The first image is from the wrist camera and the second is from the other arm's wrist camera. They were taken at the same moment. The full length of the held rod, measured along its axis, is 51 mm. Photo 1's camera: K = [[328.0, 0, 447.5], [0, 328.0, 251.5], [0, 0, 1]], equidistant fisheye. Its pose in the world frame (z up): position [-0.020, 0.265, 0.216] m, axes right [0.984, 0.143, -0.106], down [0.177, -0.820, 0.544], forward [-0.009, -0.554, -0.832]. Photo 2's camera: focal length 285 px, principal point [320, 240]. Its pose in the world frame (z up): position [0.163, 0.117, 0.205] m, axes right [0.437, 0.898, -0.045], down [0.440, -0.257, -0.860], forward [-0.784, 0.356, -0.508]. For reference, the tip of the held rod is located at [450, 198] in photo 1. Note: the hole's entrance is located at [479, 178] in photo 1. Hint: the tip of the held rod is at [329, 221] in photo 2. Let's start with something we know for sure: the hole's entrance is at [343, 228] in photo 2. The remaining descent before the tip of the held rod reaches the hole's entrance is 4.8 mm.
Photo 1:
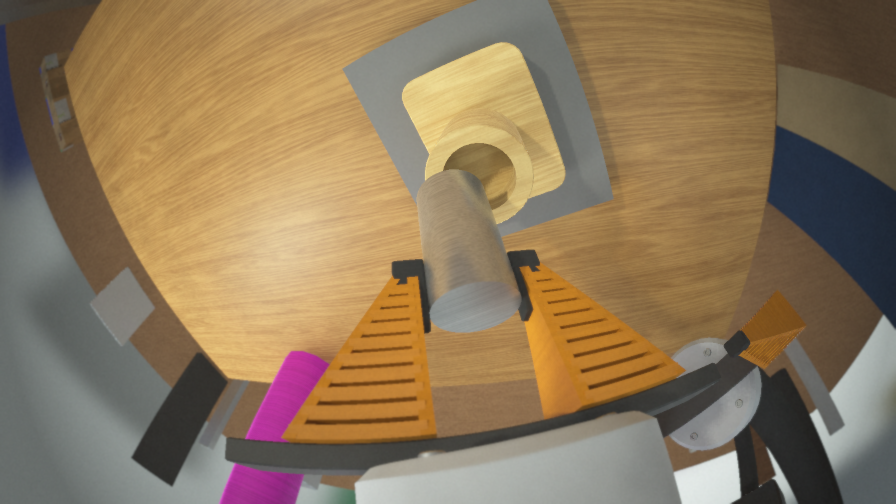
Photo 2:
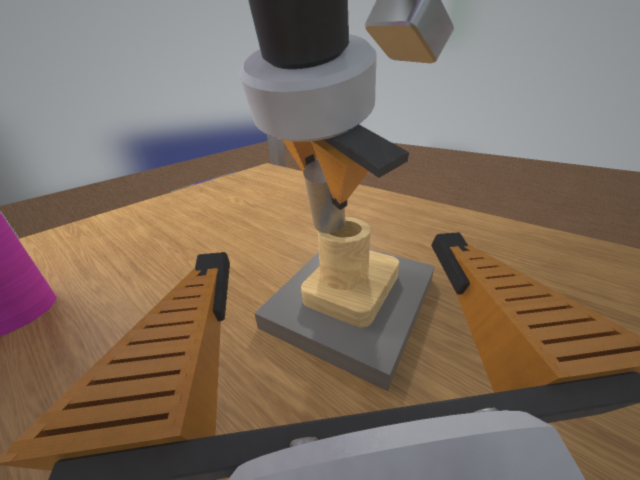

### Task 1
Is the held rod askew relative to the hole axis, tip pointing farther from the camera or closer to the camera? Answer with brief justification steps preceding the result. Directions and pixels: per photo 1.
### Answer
Tip at [450, 198]
50 mm back along its center line: [475, 307]
If it were straight, that would be at [432, 276]
The difference has a component of 30.8 px farther from the camera
At about 2.79 px/mm, that's 30.8 / 2.79 = 11.0 mm
Its back end leans asin(11.0 / 50) = 13° that way, so its tip points closer to the camera
Final answer: closer
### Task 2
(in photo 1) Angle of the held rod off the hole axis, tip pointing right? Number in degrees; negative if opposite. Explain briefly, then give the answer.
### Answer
Tip at [450, 198]
50 mm back along its center line: [475, 307]
If it were straight, that would be at [432, 276]
The difference has a component of 48.6 px right
At about 3.67 px/mm, that's 48.6 / 3.67 = 13.2 mm
Its back end leans asin(13.2 / 50) = 15° that way, so its tip points left
Final answer: -15
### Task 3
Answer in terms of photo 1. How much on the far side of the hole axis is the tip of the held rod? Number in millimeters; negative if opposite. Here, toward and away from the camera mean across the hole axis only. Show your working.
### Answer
Photo 1: tip at [450, 198], hole at [479, 178]
Photo 2: tip at [329, 221], hole at [343, 228]
Let g be the gap along the axis, d the offset away from photo 1's camera, and s the offset to the right in photo 1
s ≈ -9.7 mm
In photo 1 it looks 8.2 mm out along the axis: 0.35 g + 0.93 d + 0.1 s = 8.2
In photo 2 it looks 6.2 mm out along the axis: 0.88 g - 0.25 d - 0.41 s = 6.2
Solving: g = 4.8 mm, d = 8.0 mm
Final answer: 8.0
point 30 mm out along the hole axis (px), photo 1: [477, 212]
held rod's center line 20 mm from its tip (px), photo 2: [327, 203]
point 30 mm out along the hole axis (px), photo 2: [343, 193]
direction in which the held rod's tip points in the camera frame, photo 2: [0.12, 0.63, 0.76]
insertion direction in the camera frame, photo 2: [0.05, 0.86, 0.51]
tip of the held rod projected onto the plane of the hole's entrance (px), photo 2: [329, 226]
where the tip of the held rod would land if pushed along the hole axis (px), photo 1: [452, 193]
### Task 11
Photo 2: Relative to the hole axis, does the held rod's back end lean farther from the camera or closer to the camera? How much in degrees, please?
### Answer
20 degrees closer
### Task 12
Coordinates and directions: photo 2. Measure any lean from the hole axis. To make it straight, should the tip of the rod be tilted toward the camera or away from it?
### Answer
The tip should be tilted 20° toward the camera.
